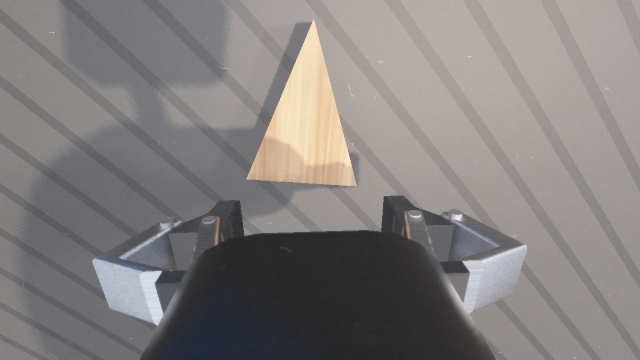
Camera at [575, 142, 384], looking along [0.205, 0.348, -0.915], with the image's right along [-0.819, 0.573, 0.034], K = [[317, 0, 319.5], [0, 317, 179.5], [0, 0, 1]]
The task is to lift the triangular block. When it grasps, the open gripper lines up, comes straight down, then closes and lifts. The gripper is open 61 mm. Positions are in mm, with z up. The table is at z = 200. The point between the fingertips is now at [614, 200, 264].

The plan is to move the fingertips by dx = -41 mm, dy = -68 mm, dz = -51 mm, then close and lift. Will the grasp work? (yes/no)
yes

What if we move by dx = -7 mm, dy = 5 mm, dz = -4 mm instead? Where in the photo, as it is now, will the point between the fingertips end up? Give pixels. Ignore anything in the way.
[332, 211]

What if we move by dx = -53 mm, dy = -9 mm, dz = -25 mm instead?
[394, 115]

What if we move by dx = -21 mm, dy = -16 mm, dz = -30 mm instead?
[327, 140]

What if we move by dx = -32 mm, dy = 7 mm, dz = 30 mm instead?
[401, 225]
